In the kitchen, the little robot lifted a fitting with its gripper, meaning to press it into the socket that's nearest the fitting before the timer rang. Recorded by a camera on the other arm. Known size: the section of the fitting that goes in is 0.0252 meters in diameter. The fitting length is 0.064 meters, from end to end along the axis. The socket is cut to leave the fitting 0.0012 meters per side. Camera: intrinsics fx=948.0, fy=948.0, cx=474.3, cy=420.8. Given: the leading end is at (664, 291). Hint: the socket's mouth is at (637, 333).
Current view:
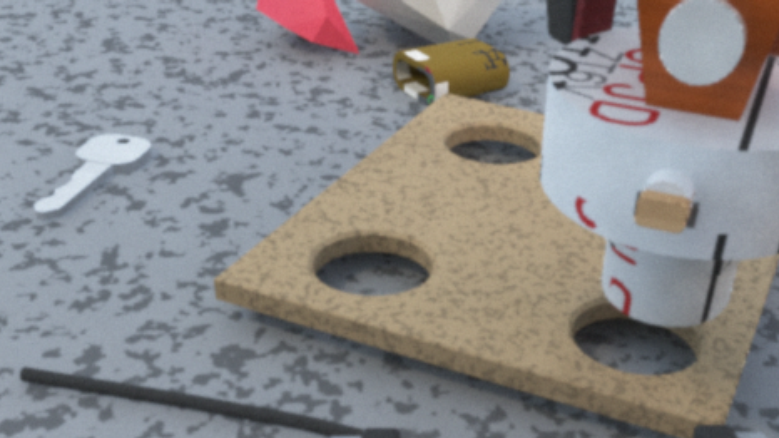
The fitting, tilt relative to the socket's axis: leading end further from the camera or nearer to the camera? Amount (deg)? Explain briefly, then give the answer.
Leading end at (664, 291)
50 mm back along its center line: (715, 33)
If it were straight, that would be at (721, 31)
The difference has a component of 2.8 px nearer to the camera
At about 1.88 px/mm, that's 2.8 / 1.88 = 1.5 mm
Its back end leans asin(1.5 / 50) = 2° that way, so its leading end points further from the camera
Answer: Further, 2 degrees
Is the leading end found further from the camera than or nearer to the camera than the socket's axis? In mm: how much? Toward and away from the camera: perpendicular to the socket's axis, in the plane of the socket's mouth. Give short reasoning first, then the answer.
Leading end at (664, 291), socket at (637, 333)
Gap along the axis ≈ 14.0 mm
Pushed straight in, it lands at (651, 349)
Its miss has a component of 13.2 px nearer to the camera
Scale that way ≈ 2.67 px/mm
Offset = 13.2 / 2.67 = 4.9 mm
Answer: Nearer, 4.9 mm
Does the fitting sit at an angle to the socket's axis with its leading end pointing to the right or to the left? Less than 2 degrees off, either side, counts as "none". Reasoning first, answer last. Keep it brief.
Leading end at (664, 291)
50 mm back along its center line: (715, 33)
If it were straight, that would be at (721, 31)
The difference has a component of 5.2 px to the left
At about 6.22 px/mm, that's 5.2 / 6.22 = 0.8 mm
Its back end leans asin(0.8 / 50) = 1° that way, so its leading end points to the right
Answer: none
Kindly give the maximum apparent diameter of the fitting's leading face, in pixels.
122 px
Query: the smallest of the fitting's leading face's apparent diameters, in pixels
65 px
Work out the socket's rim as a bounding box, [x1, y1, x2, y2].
[572, 297, 702, 372]
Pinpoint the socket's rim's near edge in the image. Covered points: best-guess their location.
(628, 369)
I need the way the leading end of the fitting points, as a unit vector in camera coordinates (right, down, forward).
[-0.04, 0.75, 0.66]
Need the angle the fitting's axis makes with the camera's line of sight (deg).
58 degrees
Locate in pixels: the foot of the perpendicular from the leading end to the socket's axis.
(648, 275)
